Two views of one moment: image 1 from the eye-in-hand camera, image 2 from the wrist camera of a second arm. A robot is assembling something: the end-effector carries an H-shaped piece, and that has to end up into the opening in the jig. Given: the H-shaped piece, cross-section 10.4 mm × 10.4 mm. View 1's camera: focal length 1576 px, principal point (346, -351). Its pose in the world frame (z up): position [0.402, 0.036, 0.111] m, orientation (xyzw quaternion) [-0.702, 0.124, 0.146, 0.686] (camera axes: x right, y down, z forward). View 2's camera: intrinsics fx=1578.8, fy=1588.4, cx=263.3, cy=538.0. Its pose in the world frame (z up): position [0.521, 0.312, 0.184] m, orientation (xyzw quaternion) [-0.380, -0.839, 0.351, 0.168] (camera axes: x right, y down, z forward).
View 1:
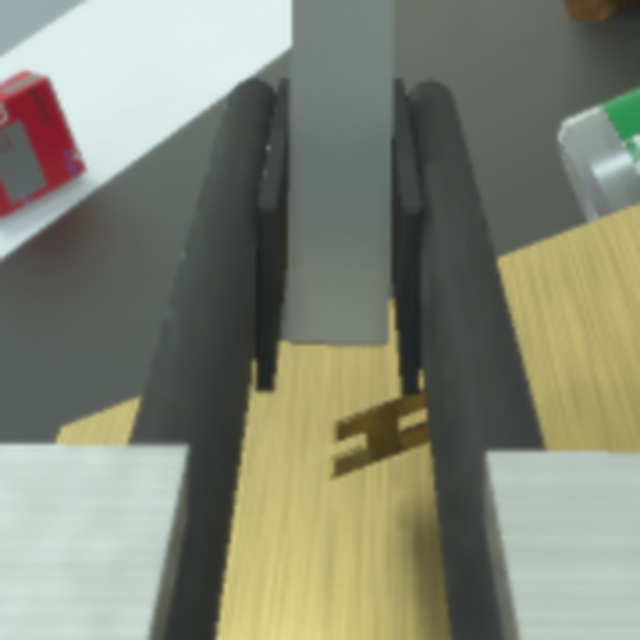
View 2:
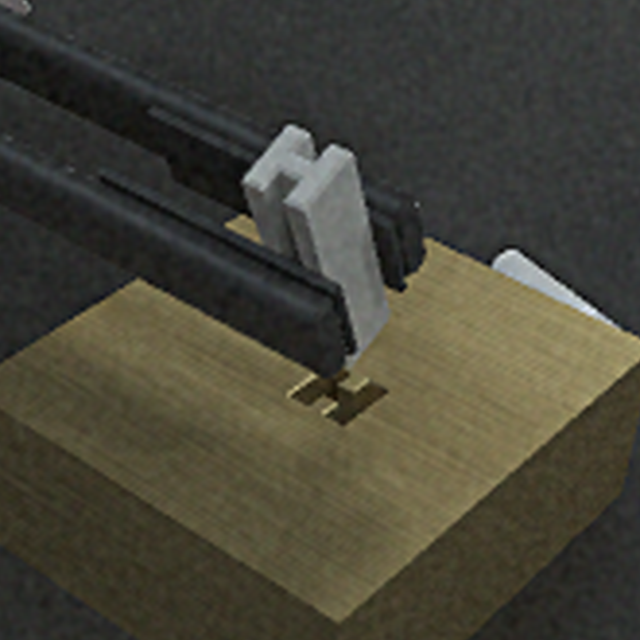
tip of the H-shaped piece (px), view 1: (338, 327)
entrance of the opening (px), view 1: (380, 431)
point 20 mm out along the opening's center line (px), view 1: (308, 255)
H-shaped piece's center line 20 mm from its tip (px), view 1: (340, 134)
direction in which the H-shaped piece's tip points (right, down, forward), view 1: [-0.01, 1.00, -0.02]
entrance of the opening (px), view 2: (338, 392)
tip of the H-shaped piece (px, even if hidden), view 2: (342, 330)
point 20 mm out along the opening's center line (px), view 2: (345, 283)
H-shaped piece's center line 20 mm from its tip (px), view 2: (319, 249)
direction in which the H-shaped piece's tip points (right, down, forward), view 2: [0.20, 0.44, 0.88]
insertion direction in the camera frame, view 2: [-0.01, 0.72, 0.70]
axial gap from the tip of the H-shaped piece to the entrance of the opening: 11.8 mm
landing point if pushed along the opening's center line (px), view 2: (338, 392)
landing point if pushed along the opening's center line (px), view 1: (380, 431)

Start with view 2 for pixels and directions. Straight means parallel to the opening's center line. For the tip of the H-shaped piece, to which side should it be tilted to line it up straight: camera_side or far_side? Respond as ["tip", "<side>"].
["tip", "camera_side"]

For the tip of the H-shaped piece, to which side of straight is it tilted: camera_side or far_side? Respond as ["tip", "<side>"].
["tip", "far_side"]

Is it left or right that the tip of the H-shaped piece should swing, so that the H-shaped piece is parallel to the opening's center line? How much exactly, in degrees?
11.0° left

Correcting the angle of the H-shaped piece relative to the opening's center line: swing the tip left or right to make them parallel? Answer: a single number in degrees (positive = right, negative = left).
-11.0

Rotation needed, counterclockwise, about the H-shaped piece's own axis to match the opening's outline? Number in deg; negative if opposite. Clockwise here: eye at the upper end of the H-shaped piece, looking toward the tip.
-2.1

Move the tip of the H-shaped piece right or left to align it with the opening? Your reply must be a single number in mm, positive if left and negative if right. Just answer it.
0.1

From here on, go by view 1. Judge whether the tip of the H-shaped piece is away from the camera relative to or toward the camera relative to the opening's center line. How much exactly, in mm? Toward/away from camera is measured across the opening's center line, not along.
0.1 mm away

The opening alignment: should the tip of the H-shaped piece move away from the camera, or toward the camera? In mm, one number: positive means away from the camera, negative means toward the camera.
-0.1
